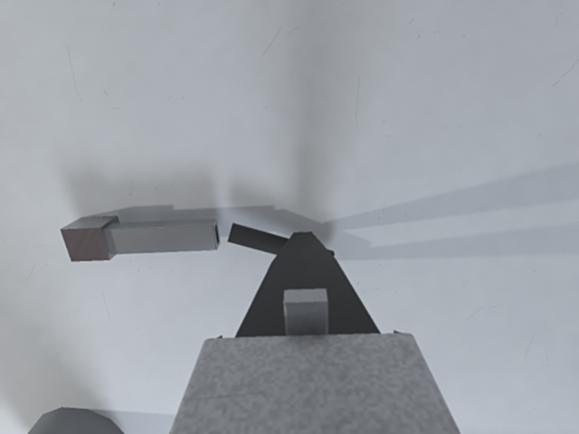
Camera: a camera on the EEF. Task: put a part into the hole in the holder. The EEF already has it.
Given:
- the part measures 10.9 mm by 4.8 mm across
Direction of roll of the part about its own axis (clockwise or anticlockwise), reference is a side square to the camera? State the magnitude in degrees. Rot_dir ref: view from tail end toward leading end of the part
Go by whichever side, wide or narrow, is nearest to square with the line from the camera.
26° anticlockwise

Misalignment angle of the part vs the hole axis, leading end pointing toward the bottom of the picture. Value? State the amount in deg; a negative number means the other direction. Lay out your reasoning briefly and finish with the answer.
Leading end at (229, 232)
30 mm back along its center line: (279, 245)
If it were straight, that would be at (281, 230)
The difference has a component of 15.7 px toward the bottom of the picture
At about 1.7 px/mm, that's 15.7 / 1.7 = 9.2 mm
Its tail end leans asin(9.2 / 30) = 18° that way, so its leading end points toward the top of the picture
So: -18

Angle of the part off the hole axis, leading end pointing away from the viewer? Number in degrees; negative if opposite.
-12
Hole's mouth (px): (217, 234)
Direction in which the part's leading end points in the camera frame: [-0.95, -0.28, -0.14]
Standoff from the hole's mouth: 8.0 mm
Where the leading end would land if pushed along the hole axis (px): (216, 232)
